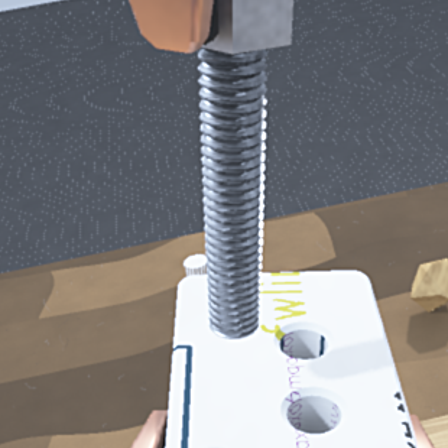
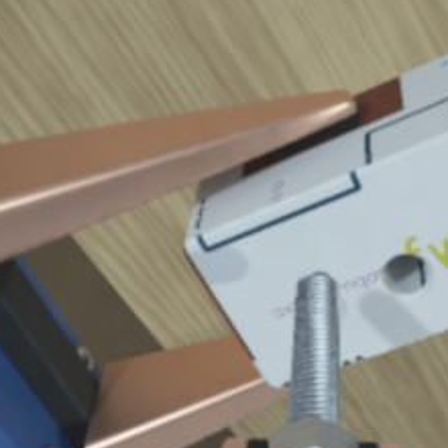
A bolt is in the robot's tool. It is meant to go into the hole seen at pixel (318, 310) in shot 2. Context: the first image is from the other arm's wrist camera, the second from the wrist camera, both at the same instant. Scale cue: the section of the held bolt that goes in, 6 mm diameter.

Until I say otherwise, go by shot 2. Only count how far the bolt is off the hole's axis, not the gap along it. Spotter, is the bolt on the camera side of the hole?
Yes
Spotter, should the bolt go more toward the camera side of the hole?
No
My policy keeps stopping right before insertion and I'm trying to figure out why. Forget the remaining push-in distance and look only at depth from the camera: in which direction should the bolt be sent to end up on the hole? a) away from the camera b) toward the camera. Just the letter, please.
a
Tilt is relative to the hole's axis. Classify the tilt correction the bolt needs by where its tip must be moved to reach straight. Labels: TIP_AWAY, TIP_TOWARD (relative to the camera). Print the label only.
TIP_AWAY
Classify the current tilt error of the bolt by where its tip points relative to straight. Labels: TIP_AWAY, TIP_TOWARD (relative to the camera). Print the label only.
TIP_TOWARD
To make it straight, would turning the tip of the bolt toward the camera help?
No
